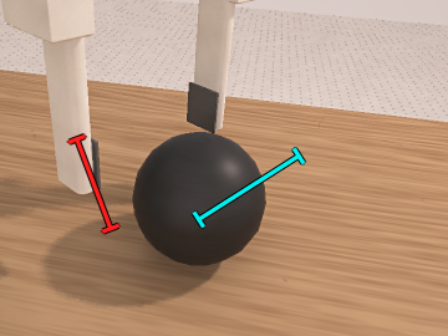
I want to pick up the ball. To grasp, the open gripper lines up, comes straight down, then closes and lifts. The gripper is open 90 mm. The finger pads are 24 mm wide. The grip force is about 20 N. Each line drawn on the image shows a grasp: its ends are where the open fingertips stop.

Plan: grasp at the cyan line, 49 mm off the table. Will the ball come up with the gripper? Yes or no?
No
